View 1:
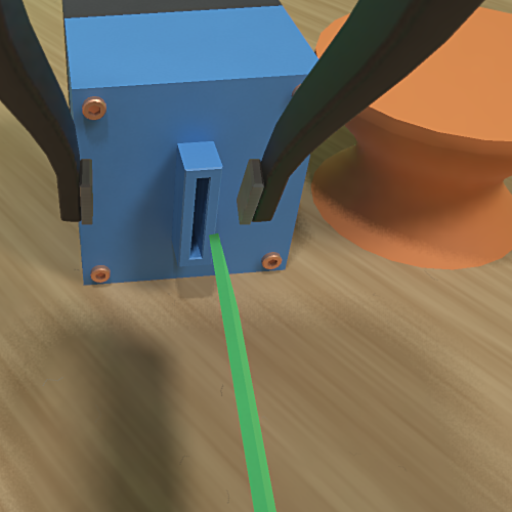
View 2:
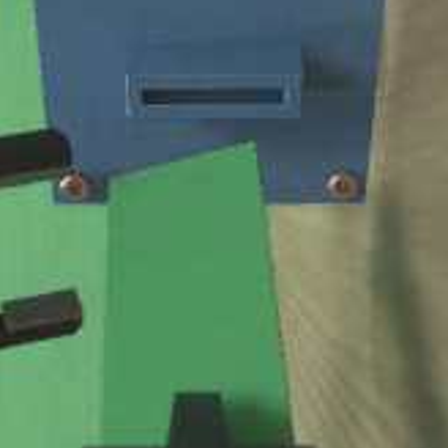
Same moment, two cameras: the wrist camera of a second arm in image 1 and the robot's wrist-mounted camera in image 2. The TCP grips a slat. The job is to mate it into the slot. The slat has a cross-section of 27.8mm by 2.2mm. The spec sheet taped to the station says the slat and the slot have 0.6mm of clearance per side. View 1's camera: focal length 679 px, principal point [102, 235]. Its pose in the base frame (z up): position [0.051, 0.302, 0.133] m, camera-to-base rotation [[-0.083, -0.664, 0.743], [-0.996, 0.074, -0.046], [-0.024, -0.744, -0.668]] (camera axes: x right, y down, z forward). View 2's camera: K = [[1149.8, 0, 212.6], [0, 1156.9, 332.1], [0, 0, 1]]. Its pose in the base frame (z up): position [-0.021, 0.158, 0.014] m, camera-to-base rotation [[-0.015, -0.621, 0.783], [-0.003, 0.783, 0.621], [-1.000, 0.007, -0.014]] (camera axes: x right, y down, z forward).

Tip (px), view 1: [224, 273]

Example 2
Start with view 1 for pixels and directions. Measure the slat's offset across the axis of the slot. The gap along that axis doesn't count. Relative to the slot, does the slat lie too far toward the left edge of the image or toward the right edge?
It lies too far toward the right edge.
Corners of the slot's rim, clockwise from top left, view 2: [142, 90], [286, 90], [285, 105], [143, 105]
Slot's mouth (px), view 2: [214, 97]
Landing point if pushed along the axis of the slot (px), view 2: [183, 96]
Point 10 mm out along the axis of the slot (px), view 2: [215, 121]

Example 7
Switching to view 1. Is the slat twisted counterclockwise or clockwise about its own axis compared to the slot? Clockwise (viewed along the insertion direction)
Counterclockwise

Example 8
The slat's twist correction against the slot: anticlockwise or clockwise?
The twist correction is clockwise.
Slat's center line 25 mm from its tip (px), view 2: [186, 250]
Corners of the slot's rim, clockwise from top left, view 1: [196, 179], [209, 178], [201, 257], [190, 258]
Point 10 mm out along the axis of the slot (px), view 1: [206, 244]

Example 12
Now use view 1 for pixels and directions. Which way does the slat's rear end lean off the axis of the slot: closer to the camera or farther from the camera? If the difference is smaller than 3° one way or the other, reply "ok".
ok

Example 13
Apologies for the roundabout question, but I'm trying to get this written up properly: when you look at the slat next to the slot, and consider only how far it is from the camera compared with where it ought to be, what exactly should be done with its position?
Move it farther from the camera

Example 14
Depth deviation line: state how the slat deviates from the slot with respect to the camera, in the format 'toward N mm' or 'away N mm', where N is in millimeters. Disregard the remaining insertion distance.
toward 5.9 mm
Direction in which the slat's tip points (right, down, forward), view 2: [-0.05, -0.68, 0.73]
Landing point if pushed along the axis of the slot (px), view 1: [202, 203]
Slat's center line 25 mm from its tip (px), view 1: [239, 358]
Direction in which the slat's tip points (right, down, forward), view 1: [0.00, -0.69, 0.72]

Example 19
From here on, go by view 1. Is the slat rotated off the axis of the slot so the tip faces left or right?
Right

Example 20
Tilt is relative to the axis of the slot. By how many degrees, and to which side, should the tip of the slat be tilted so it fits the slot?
5.1° to the left
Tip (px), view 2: [182, 164]
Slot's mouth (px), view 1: [199, 220]
